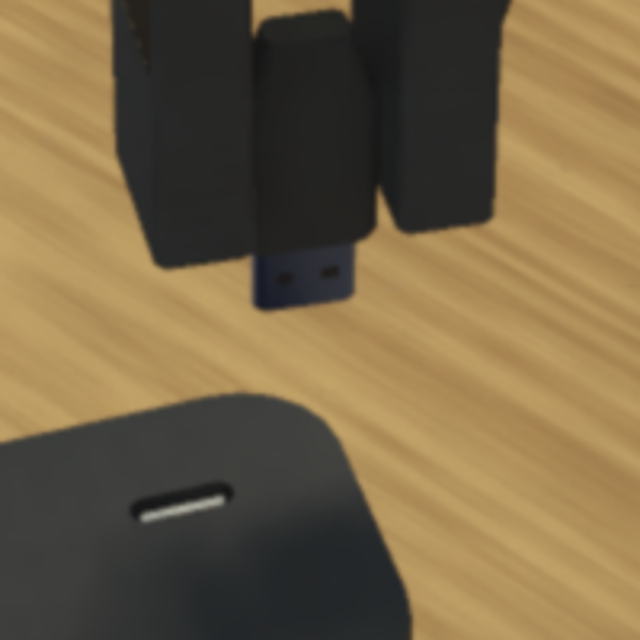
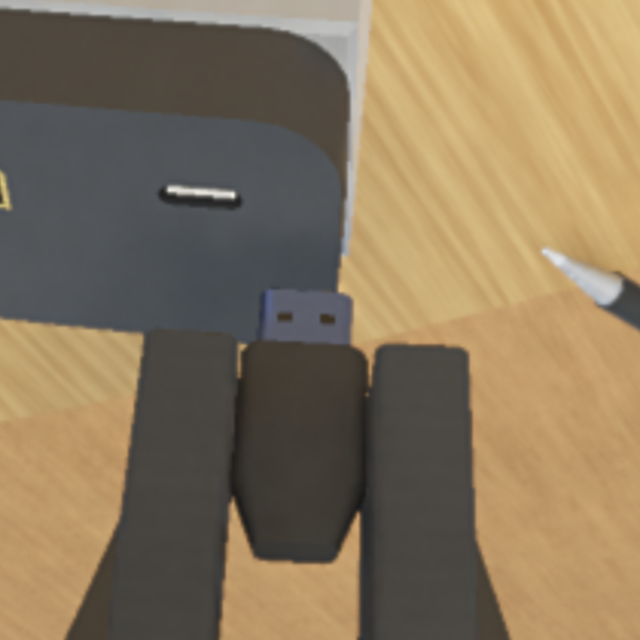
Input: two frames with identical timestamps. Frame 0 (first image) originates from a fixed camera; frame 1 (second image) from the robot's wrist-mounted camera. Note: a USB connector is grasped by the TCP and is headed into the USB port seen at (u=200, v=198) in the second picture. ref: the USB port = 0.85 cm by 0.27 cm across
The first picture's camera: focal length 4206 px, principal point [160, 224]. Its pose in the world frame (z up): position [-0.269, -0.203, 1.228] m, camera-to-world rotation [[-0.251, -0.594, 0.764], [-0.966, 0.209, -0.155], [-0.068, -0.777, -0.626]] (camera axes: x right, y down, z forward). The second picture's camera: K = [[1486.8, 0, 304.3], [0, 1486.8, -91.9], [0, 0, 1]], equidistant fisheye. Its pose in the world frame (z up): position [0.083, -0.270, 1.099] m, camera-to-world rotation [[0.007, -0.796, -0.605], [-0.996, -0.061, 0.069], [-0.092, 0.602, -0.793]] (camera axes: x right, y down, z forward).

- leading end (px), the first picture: [303, 298]
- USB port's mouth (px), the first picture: [181, 501]
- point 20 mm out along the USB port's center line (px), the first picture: [164, 308]
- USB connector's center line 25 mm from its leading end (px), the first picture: [305, 38]
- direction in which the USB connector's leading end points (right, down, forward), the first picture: [0.02, 0.79, 0.62]
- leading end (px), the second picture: [307, 297]
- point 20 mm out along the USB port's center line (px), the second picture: [169, 361]
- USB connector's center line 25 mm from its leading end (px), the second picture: [295, 540]
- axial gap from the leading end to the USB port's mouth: 14.4 mm
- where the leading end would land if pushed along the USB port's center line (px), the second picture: [320, 179]
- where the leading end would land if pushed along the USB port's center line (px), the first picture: [311, 436]
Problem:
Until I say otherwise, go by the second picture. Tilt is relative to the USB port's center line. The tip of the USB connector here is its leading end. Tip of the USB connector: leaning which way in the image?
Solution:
Left
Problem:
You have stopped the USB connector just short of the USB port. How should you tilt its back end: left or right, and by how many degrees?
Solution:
Left, 3°
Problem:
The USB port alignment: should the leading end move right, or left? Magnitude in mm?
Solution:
left, 11.3 mm
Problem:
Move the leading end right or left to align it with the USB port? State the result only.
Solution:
left
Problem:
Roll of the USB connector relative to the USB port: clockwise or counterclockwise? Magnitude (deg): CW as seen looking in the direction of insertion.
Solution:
clockwise, 2°
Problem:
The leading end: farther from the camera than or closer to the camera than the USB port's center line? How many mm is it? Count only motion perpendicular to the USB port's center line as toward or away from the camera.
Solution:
closer, 5.4 mm
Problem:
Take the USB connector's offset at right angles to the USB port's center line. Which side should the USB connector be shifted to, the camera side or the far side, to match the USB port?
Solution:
The far side, 5.4 mm.
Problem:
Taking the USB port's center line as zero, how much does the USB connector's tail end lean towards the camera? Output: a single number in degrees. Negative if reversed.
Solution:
0
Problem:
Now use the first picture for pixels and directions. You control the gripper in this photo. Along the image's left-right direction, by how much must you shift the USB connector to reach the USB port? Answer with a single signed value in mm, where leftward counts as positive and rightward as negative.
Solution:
+10.7 mm
